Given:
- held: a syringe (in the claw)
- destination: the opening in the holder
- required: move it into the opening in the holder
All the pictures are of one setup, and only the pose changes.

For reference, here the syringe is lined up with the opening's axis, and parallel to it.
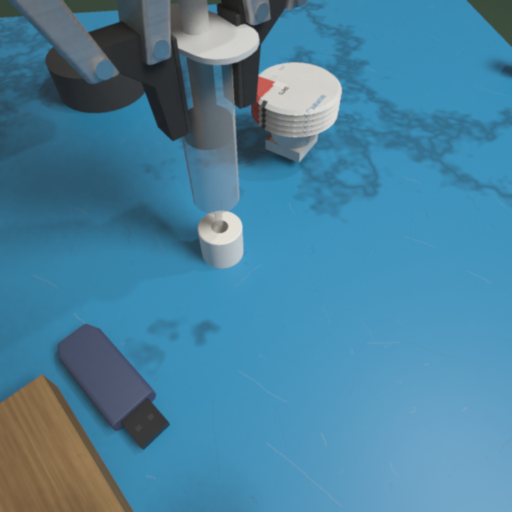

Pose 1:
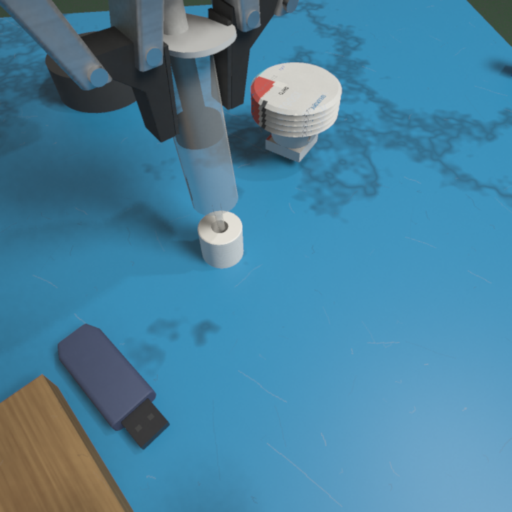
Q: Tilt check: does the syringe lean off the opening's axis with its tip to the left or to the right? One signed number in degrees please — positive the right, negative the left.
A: 5
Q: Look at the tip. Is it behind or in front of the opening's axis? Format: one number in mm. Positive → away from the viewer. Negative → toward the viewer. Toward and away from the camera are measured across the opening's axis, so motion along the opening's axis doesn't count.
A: -1.3

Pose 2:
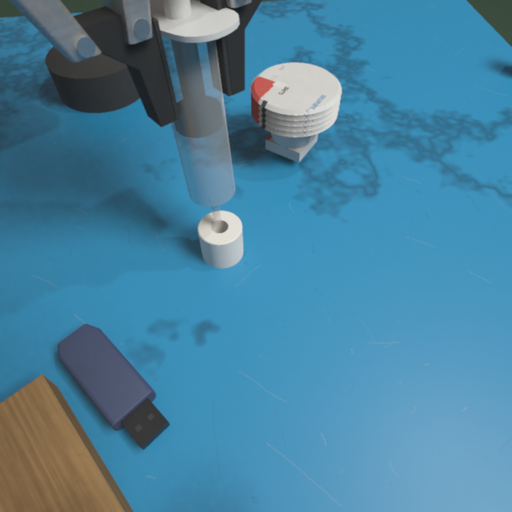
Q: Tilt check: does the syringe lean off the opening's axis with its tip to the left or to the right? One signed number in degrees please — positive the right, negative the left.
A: 3
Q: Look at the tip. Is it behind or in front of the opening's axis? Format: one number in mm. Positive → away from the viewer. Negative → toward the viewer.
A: 1.1

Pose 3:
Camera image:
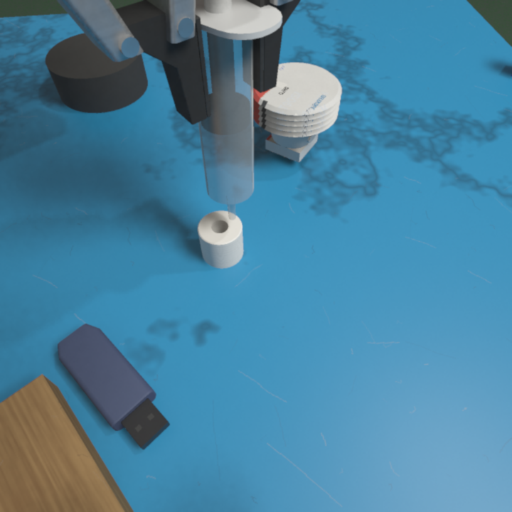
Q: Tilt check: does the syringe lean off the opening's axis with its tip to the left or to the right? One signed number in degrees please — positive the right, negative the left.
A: -1

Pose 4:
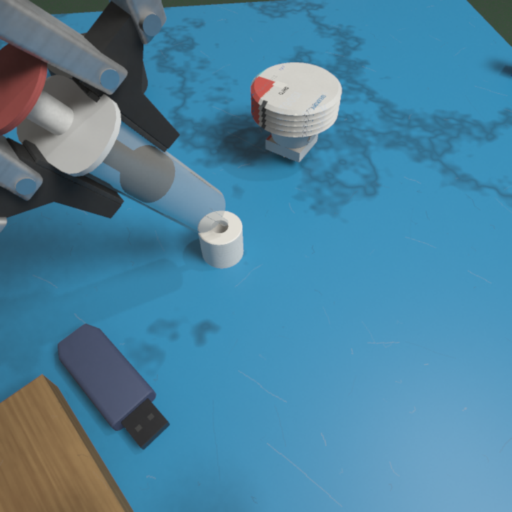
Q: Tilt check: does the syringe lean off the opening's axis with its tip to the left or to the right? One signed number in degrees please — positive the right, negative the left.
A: 27
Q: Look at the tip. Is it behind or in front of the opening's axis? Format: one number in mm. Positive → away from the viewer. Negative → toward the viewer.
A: -4.1

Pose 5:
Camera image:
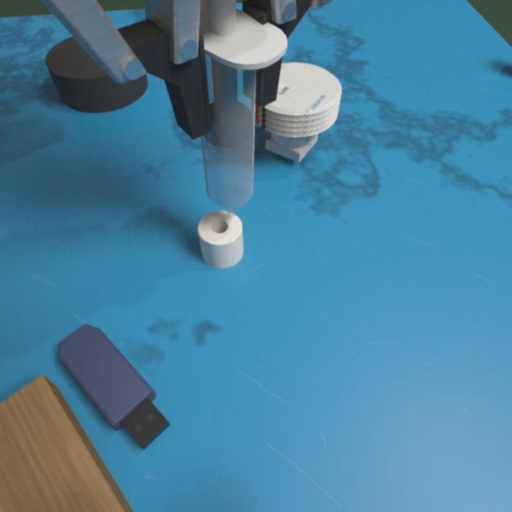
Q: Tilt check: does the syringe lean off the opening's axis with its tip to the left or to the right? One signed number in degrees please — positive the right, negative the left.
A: -1
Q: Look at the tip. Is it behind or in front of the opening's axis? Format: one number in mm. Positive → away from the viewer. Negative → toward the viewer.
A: 3.2

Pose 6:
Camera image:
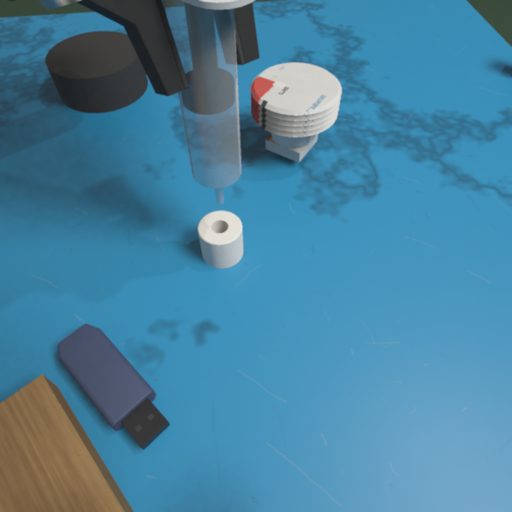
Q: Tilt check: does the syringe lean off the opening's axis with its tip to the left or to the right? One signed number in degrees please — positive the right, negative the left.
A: 0
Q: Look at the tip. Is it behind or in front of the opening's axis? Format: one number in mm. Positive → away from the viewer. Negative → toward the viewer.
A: 1.1

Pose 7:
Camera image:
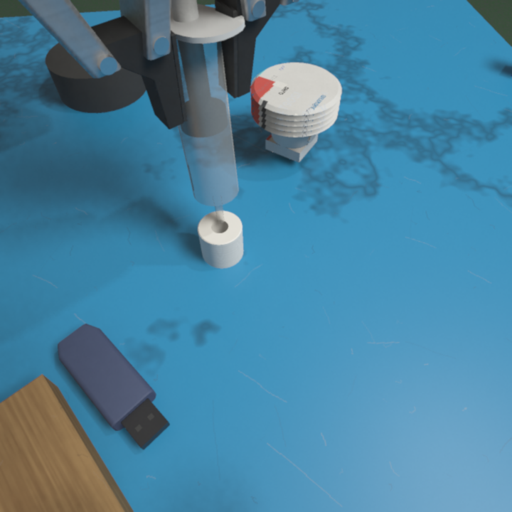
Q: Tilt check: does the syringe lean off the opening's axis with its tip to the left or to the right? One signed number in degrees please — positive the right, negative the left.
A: 2
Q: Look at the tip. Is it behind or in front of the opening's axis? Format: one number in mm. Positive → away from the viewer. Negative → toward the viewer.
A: 2.9
